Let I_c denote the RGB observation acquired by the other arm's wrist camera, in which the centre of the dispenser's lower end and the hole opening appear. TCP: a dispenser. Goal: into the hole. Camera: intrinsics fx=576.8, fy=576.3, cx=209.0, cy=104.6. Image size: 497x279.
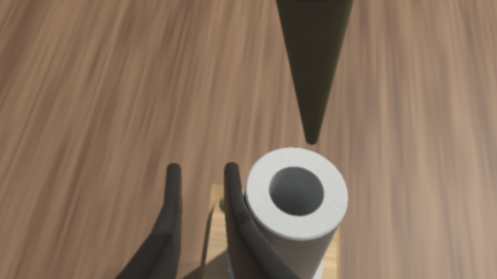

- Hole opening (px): (296, 190)
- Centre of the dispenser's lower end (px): (311, 139)
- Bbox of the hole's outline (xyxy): [268, 166, 324, 216]
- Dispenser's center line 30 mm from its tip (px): (313, 23)
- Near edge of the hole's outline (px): (289, 214)
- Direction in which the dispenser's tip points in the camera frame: [0.13, 0.58, 0.80]
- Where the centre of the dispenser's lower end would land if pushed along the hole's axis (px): (294, 196)
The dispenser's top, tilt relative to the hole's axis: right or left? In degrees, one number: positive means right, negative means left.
-8
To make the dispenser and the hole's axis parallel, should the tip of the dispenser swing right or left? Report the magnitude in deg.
Left, 8°
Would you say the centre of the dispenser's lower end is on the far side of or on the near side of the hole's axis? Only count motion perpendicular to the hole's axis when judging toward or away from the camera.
Near side
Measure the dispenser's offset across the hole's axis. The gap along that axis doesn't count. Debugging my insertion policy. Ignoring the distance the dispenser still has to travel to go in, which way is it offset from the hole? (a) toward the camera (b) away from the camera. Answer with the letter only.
a
